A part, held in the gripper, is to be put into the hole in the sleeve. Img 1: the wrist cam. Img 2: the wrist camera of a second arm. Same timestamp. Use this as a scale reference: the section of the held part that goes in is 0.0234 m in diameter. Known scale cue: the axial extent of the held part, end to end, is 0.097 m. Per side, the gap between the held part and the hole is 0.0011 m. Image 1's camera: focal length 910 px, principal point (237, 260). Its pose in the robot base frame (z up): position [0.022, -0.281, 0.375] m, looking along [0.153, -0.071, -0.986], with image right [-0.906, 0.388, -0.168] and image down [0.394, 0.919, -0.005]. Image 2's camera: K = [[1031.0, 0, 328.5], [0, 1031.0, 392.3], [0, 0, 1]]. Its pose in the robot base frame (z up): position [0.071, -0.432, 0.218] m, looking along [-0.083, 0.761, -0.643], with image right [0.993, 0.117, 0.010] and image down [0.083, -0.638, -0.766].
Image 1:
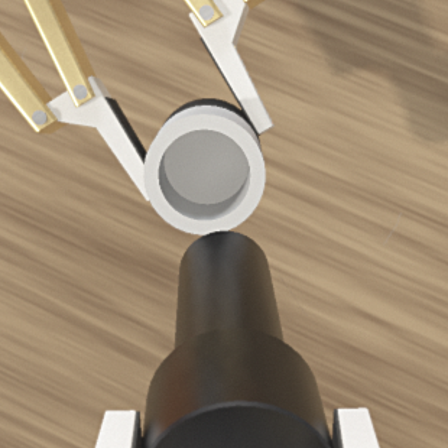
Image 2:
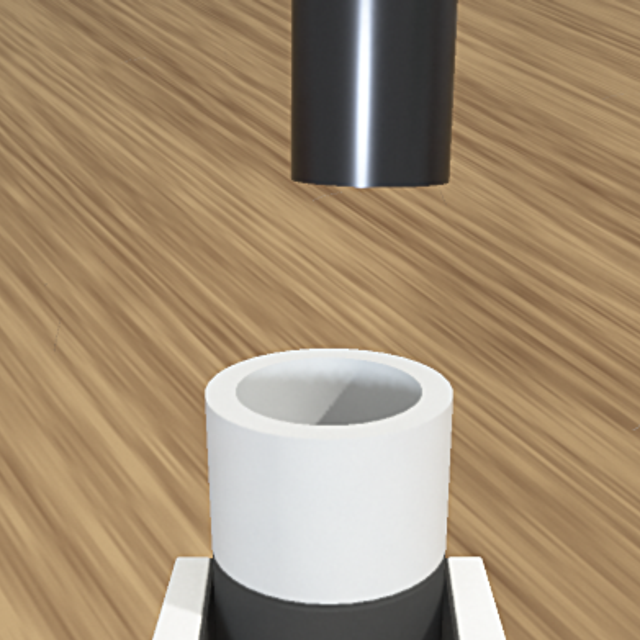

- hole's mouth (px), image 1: (204, 175)
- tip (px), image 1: (224, 273)
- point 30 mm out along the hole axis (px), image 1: (200, 197)
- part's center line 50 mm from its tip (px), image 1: (230, 360)
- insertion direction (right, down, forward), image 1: [0.00, -0.27, 0.96]
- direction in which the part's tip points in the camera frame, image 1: [-0.04, -0.34, 0.94]
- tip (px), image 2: (369, 180)
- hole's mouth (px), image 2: (329, 388)
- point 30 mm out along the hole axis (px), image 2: (329, 168)
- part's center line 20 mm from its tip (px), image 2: (373, 36)
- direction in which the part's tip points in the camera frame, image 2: [-0.01, 0.96, 0.28]
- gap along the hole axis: 24.8 mm
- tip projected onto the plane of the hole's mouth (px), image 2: (367, 340)
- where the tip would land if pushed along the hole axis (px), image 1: (225, 249)
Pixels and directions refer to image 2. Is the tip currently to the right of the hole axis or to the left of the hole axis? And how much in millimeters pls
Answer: right, 5.6 mm
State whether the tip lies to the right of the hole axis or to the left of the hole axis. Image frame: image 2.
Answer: right
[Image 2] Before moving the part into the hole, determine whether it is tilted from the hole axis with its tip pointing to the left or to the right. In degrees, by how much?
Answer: left, 1 deg
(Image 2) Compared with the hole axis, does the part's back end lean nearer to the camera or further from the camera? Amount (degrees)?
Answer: further, 5 deg
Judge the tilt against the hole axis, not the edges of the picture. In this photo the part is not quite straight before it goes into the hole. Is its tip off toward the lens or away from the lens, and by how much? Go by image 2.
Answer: Toward the lens, 5°
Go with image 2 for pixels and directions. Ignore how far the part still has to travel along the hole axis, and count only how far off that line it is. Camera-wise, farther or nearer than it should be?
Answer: Farther
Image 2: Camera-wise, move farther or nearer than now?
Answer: Nearer
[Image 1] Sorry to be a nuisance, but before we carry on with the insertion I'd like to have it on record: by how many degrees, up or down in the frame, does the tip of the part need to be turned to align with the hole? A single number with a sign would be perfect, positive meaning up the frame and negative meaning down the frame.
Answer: -5°
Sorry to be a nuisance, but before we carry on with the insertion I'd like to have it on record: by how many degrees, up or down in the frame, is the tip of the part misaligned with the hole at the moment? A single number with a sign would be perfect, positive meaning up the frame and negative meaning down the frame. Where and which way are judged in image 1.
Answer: +5°
